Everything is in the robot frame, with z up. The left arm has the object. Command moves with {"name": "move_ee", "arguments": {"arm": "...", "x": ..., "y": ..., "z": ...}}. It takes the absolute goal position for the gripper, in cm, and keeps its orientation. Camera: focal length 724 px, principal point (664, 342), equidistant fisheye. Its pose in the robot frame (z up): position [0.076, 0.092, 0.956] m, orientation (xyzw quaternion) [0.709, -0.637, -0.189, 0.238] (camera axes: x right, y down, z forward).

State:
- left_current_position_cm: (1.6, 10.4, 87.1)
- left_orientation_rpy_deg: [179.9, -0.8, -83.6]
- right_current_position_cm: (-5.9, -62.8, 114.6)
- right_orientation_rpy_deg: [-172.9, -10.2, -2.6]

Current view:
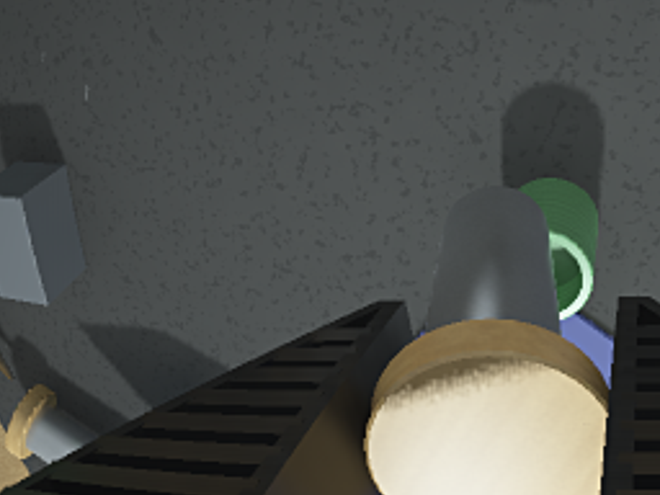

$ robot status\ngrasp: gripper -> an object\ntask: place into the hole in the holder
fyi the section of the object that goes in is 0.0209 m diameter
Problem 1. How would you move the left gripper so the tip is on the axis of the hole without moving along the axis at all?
{"name": "move_ee", "arguments": {"arm": "left", "x": -0.7, "y": 9.8, "z": 87.1}}
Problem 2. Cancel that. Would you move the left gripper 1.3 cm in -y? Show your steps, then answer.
Now at (1.6, 10.4, 87.1)
Move by (0.0, -1.3, 0.0)
x: 1.6 + 0.0 = 1.6
y: 10.4 - 1.3 = 9.1
z: 87.1 + 0.0 = 87.1
Answer: {"name": "move_ee", "arguments": {"arm": "left", "x": 1.6, "y": 9.1, "z": 87.1}}
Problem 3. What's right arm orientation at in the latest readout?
[-172.9, -10.2, -2.6]
